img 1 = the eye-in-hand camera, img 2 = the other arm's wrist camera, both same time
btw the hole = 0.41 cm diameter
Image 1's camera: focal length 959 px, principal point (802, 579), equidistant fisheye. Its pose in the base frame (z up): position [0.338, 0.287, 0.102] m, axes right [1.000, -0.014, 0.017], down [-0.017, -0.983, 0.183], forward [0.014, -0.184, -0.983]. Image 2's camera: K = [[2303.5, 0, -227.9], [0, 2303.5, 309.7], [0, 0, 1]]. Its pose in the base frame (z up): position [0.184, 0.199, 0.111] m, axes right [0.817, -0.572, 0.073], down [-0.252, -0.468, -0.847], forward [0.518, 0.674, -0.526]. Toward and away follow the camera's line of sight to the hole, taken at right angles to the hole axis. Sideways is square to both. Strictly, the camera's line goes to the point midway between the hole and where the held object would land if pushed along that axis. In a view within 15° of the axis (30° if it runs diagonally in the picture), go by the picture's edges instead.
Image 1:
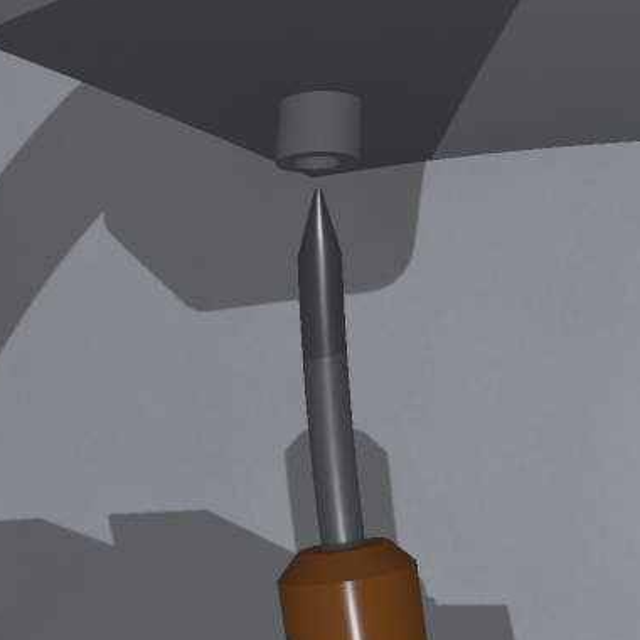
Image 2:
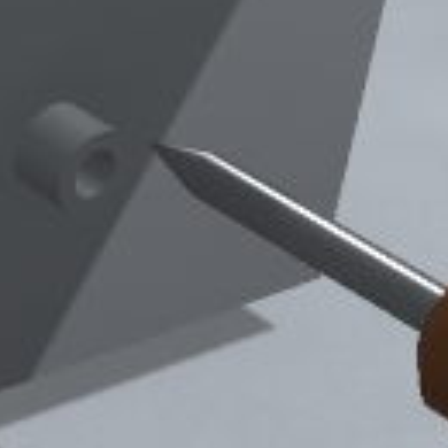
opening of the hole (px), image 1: (317, 162)
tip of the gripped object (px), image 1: (318, 189)
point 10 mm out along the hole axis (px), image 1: (314, 278)
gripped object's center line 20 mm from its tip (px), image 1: (331, 436)
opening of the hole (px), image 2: (95, 173)
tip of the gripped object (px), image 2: (153, 143)
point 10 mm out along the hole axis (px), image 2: (185, 231)
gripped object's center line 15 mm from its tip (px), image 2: (302, 231)
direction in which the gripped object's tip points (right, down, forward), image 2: [-0.61, -0.47, 0.64]
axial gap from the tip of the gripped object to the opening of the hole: 3 mm
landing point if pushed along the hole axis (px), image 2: (123, 125)
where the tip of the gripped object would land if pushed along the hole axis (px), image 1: (319, 149)
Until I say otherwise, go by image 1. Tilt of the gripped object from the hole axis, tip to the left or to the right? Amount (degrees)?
left, 2.6°
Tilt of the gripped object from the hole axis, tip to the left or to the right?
left
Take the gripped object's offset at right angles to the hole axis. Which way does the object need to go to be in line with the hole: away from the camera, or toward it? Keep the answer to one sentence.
It needs to go away from the camera.
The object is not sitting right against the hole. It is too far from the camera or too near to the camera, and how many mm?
Too near to the camera, by 4 mm.
